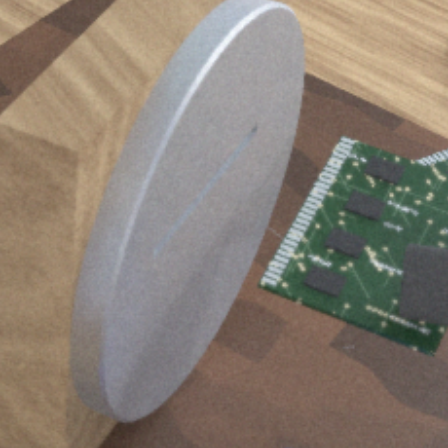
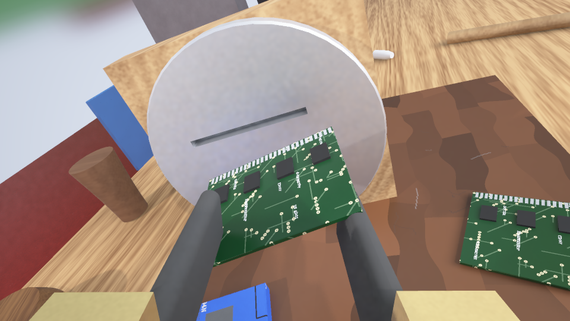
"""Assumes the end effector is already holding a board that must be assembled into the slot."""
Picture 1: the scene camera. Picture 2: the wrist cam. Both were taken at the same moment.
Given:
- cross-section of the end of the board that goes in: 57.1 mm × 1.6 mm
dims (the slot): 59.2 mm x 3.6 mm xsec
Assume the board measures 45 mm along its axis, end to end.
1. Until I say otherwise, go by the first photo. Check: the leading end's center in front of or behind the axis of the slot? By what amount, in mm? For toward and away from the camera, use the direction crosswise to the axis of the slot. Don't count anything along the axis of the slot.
behind, 11.3 mm
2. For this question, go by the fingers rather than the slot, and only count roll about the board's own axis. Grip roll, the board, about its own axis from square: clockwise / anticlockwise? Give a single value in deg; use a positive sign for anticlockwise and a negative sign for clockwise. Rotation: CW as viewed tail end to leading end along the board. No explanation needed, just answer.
26
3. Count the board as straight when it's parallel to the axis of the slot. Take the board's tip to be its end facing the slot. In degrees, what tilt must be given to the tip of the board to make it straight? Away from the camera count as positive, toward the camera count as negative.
+5°
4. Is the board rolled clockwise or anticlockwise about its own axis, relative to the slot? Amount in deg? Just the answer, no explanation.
anticlockwise, 7 degrees
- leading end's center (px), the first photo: [300, 208]
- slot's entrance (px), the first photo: [207, 188]
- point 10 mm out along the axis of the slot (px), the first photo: [243, 201]
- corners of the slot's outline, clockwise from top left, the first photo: [257, 122], [256, 133], [153, 259], [154, 248]
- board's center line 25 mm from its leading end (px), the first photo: [393, 243]
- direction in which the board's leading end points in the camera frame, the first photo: [-0.87, -0.37, 0.32]
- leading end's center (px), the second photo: [268, 155]
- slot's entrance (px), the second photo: [247, 128]
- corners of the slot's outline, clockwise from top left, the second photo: [190, 141], [305, 106], [307, 113], [193, 147]
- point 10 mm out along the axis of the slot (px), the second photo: [244, 138]
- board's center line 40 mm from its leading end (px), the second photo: [269, 230]
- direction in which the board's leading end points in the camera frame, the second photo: [-0.06, -0.59, 0.80]
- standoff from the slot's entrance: 21.7 mm
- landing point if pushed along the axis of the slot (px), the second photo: [271, 130]
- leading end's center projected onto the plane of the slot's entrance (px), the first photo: [224, 180]
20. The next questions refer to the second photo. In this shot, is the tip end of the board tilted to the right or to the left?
It's tilted to the left.
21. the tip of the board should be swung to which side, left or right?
right
